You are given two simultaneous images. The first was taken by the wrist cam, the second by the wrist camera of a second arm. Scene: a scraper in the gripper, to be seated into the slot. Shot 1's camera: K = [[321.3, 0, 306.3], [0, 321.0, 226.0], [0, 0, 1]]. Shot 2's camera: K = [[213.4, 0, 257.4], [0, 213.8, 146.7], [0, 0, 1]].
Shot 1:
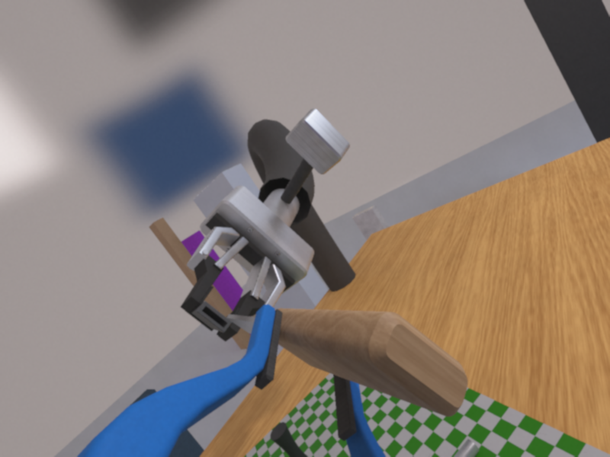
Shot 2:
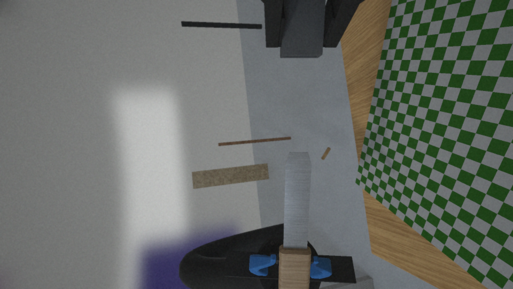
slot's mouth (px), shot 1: (214, 316)
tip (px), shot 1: (237, 324)
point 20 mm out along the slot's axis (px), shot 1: (221, 317)
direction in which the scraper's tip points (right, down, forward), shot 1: [-0.44, 0.21, 0.87]
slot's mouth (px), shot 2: (300, 56)
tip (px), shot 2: (298, 152)
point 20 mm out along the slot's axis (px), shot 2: (299, 90)
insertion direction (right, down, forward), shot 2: [0.00, -0.98, -0.21]
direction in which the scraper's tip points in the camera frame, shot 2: [0.00, -0.98, -0.22]
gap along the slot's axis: 61 mm
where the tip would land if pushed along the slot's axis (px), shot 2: (302, 57)
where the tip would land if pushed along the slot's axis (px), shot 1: (215, 319)
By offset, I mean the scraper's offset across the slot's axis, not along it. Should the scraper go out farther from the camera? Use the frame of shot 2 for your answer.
No
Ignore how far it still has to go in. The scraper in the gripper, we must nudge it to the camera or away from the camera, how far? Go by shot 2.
To the camera, 2 mm.
